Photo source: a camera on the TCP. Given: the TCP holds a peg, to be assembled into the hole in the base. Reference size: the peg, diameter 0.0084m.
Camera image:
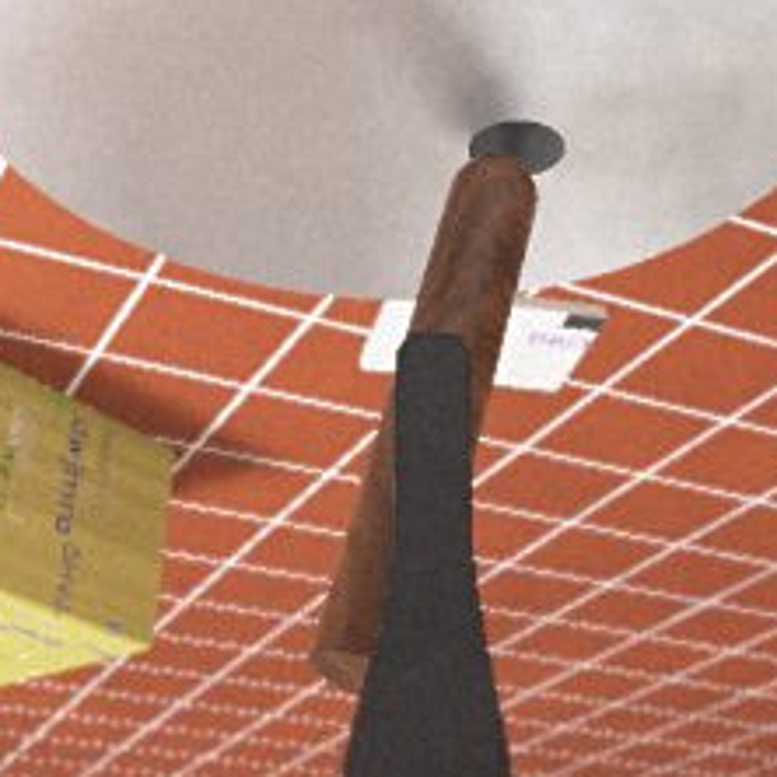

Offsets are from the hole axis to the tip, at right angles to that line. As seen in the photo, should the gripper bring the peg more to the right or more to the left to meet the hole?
It should bring it more to the right.

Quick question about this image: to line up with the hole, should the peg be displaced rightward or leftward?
It should be displaced rightward.
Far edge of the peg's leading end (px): [502, 178]
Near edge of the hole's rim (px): [515, 120]
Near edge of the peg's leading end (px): [502, 152]
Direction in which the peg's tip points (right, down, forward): [0.24, -0.74, 0.63]
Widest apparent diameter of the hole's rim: 97 px
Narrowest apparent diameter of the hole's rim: 57 px
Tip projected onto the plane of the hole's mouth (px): [501, 150]

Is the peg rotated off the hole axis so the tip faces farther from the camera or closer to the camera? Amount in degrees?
Farther, 4.2°

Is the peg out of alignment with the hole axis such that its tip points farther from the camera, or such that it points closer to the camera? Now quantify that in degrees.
Farther, 4.2°

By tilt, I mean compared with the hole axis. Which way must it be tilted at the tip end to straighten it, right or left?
left

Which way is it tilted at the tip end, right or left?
right
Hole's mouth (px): [516, 149]
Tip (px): [502, 165]
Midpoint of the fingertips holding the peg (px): [433, 373]
